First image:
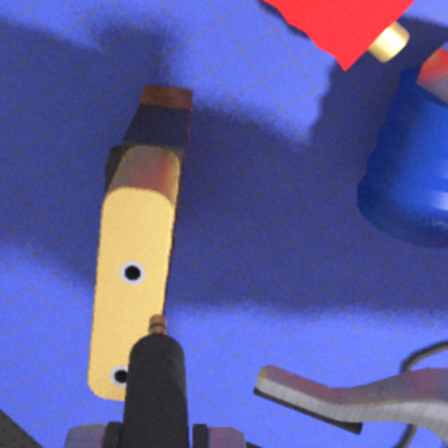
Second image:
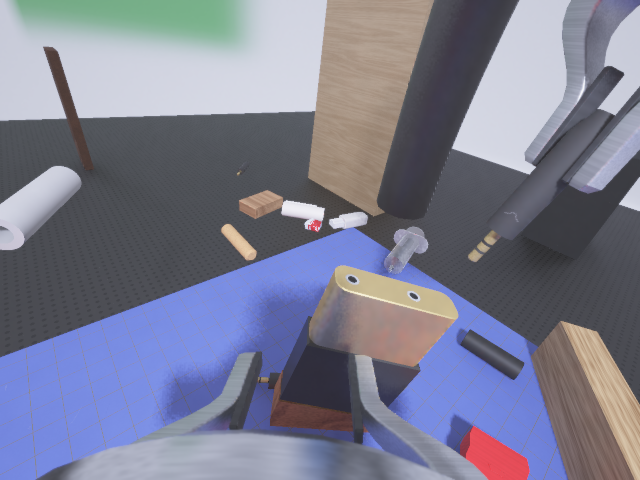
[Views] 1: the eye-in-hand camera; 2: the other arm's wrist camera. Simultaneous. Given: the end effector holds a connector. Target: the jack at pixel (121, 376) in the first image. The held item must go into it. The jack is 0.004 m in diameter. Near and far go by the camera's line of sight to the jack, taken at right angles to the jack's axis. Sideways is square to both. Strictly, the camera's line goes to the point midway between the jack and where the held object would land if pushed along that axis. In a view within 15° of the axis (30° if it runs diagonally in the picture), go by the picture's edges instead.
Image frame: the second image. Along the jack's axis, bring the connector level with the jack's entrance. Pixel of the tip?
[429, 312]
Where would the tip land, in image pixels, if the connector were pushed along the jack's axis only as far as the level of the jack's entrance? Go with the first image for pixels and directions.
[167, 257]
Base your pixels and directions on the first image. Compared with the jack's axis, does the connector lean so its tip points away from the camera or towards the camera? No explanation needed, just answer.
Away
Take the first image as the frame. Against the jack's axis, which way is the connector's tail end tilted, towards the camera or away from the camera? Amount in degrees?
Towards, 4°
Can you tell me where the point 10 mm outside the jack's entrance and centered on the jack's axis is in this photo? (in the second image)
[362, 261]
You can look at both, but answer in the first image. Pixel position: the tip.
[157, 321]
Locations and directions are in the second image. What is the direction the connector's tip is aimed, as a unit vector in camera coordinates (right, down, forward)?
[-0.38, 0.73, 0.56]
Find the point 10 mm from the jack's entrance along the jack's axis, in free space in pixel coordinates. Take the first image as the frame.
[116, 401]
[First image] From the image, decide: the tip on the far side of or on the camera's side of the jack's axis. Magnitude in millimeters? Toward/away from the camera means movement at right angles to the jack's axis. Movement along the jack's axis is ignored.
Camera's side, 33.9 mm
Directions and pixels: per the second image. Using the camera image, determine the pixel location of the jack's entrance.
[352, 279]
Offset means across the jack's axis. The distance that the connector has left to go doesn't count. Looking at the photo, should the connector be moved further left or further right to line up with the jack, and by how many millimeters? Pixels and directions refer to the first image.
Further left, 5.4 mm
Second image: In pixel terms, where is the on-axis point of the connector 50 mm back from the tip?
[598, 127]
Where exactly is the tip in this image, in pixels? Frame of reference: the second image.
[471, 259]
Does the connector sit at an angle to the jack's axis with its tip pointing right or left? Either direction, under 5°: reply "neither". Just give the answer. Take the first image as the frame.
neither
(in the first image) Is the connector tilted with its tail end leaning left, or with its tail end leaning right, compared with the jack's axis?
Right
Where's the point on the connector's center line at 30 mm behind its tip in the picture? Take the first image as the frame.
[155, 414]
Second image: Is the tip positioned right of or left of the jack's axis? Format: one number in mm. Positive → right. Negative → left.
32.5
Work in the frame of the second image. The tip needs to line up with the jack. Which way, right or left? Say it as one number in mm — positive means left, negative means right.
32.5
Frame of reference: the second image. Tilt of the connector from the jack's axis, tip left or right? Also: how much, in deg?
Left, 5°
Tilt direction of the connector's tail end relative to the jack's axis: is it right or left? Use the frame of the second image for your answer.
Right
